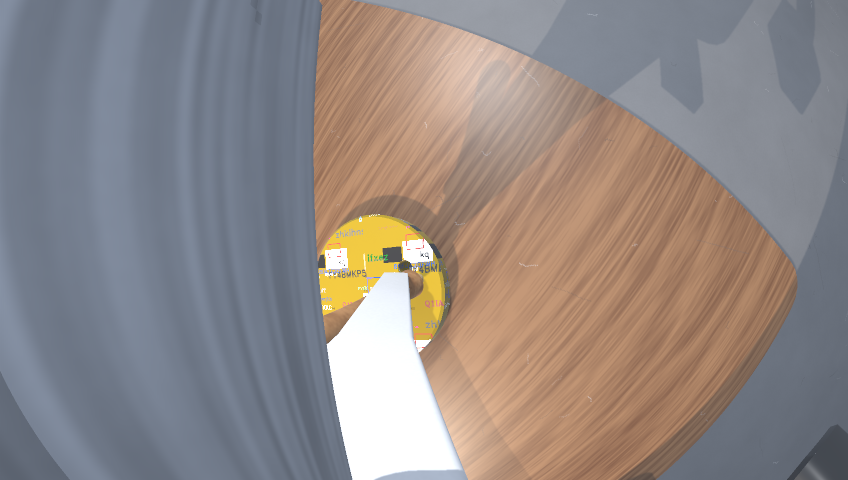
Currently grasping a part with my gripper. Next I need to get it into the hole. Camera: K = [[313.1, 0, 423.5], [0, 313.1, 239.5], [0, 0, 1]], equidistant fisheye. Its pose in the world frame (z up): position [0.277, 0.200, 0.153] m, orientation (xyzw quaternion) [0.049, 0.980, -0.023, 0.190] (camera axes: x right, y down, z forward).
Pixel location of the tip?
[419, 278]
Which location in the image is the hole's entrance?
[404, 267]
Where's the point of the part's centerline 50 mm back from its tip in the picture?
[351, 318]
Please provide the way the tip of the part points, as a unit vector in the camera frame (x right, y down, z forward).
[0.48, -0.20, 0.85]
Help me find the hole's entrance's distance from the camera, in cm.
15.9 cm
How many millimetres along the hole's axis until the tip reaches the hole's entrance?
2.5 mm
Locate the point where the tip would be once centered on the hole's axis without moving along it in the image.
[402, 267]
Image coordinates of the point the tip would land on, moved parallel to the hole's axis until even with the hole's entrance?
[421, 277]
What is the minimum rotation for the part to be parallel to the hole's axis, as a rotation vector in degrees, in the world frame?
[12, -9, 0]
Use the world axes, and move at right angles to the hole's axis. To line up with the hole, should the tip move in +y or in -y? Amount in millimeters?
-y, 5.6 mm
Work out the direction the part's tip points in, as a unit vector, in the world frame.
[-0.15, -0.21, -0.97]
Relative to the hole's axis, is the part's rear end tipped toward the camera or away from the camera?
away
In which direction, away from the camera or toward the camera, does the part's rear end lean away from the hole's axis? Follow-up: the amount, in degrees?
away, 10°
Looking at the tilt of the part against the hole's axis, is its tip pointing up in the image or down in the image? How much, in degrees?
up, 11°
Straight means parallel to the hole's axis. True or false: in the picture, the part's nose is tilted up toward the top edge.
True
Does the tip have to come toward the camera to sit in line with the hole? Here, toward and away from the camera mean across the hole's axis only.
no
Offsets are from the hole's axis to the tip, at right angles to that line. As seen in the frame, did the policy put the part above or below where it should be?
Below
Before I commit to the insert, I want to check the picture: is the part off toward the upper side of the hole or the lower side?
It's off toward the lower side in the picture.
